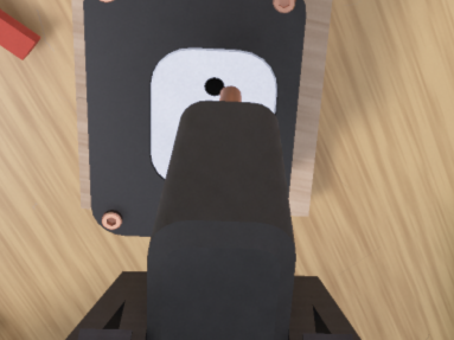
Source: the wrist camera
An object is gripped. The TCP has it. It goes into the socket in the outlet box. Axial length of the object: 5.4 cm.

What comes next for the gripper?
Shift the object 4 mm to the left and 7 mm away from the viewer. Then push it straight in.
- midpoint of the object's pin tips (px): (228, 136)
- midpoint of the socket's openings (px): (213, 122)
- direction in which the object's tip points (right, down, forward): [-0.04, -0.33, 0.94]
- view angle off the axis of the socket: 26°
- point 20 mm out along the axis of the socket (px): (208, 163)
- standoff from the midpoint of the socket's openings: 20 mm
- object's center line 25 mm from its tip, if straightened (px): (224, 205)
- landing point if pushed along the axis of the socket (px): (230, 98)
